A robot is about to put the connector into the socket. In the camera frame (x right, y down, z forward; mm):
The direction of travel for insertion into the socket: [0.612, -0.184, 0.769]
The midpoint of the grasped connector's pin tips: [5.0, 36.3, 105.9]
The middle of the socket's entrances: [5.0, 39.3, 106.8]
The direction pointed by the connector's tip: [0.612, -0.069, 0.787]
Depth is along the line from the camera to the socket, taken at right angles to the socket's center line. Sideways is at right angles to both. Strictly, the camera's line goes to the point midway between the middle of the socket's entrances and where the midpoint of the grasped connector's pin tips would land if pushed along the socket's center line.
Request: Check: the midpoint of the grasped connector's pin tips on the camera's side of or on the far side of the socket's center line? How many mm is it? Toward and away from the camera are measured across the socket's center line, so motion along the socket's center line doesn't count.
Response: Camera's side, 2.5 mm

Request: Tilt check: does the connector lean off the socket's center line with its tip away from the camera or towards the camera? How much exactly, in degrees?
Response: Away, 5 deg

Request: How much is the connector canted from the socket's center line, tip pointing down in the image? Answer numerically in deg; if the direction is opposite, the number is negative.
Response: 5

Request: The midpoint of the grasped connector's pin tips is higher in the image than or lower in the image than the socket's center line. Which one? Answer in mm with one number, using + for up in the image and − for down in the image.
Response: 2.0
